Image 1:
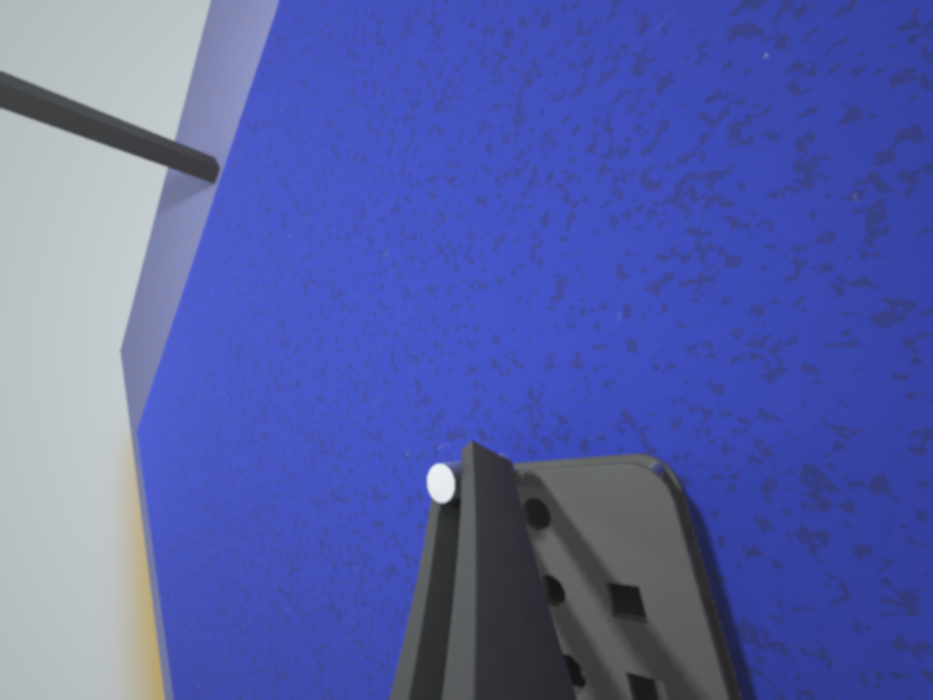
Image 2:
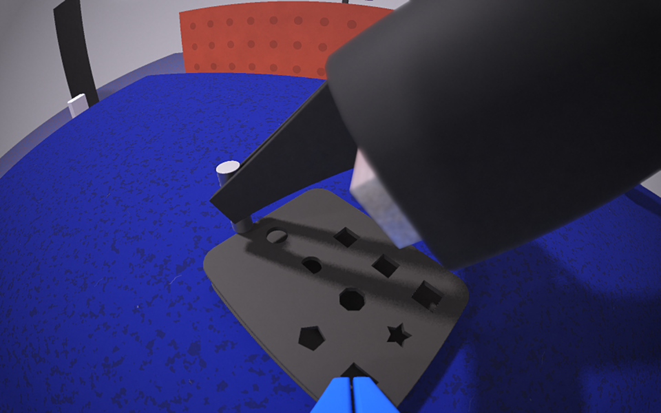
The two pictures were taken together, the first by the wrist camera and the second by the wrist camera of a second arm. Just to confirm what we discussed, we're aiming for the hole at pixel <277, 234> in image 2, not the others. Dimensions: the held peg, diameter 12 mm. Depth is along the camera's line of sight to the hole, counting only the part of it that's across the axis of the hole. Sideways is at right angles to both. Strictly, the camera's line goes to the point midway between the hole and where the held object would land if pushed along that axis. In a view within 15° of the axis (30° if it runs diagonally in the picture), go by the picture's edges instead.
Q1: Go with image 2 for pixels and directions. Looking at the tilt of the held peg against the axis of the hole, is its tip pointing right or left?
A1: Right
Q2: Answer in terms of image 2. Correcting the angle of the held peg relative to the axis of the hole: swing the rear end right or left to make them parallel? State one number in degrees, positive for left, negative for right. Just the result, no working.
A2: -2
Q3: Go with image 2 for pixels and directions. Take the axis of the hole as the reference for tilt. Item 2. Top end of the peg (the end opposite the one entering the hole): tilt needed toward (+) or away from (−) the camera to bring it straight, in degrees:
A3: 6°
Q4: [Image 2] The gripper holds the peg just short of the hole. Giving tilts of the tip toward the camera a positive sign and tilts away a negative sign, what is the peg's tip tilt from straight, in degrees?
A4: +6°
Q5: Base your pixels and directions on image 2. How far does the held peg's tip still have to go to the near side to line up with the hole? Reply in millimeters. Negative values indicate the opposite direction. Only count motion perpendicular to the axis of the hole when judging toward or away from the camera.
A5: 10.4
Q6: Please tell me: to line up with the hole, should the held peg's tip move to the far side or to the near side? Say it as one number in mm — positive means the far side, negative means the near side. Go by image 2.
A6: -10.4
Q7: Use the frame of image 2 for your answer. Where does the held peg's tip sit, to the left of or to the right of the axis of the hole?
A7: Left
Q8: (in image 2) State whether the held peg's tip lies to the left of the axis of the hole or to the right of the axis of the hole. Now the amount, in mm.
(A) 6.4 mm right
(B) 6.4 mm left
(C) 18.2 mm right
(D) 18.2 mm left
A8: D
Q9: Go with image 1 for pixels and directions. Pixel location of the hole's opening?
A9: (536, 514)
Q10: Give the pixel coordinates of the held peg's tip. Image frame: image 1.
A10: (502, 469)
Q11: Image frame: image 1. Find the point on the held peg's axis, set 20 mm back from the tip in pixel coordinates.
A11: (473, 475)
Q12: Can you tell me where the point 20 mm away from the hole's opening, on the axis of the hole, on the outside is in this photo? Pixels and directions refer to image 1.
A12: (510, 533)
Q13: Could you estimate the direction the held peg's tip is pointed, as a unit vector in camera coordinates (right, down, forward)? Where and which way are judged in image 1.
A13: [0.61, 0.15, 0.77]
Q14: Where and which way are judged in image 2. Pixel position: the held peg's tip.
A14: (242, 225)
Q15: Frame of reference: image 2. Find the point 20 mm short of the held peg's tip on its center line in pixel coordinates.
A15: (235, 197)
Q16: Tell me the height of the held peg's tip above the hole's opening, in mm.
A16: 0.9
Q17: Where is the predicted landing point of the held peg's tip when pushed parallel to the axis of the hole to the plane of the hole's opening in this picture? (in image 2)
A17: (243, 226)
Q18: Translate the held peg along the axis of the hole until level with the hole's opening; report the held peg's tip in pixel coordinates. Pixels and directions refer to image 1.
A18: (503, 468)
